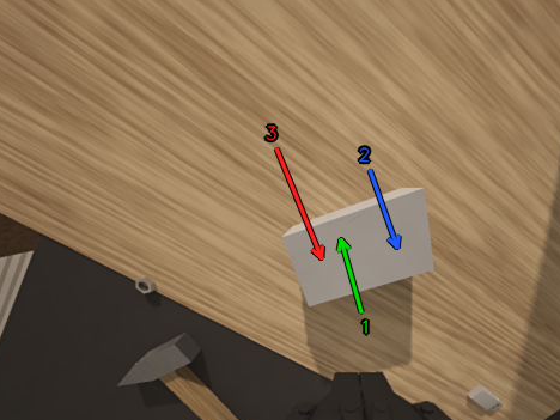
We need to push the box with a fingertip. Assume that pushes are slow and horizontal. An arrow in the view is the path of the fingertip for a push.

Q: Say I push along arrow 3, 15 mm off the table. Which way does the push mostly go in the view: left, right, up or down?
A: down

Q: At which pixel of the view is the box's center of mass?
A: [356, 245]

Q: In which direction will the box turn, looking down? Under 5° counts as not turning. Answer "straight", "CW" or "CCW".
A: CCW
